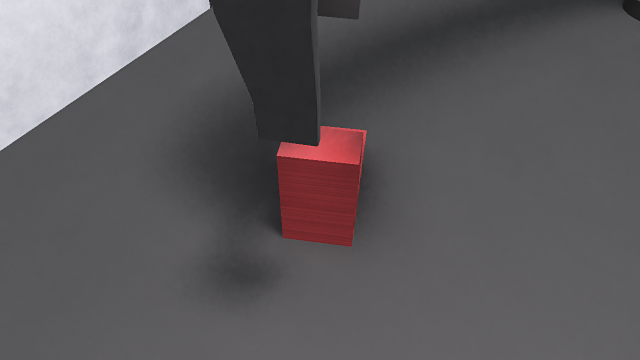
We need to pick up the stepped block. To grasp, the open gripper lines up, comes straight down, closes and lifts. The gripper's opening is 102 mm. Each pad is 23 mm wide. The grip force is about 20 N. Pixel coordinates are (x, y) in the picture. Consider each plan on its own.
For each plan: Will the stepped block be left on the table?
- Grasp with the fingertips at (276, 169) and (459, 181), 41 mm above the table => No
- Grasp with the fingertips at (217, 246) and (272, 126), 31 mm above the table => Yes
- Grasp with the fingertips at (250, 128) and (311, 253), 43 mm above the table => Yes
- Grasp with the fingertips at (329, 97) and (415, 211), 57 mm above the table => Yes
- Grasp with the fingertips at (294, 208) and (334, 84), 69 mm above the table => Yes
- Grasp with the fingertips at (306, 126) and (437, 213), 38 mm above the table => Yes
